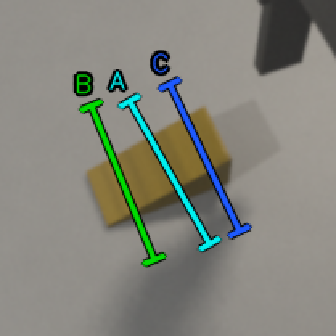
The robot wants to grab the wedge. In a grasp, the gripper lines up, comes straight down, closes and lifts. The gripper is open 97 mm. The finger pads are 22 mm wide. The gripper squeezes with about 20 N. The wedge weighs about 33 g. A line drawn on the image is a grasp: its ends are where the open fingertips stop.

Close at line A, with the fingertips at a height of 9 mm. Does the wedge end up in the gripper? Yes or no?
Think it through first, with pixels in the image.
Open fingertips: (129, 101) and (209, 244)
Way in: clear.
The fingers overlap it by 12 mm from their tips.
Width at the pads: 35 mm
Once gripped, the pads press on it head-on.
Weight: about 33 g
Center of mass: (173, 164), 4 mm horizontally from the middle of where it's gripped
The pads can hold that.
Answer: Yes
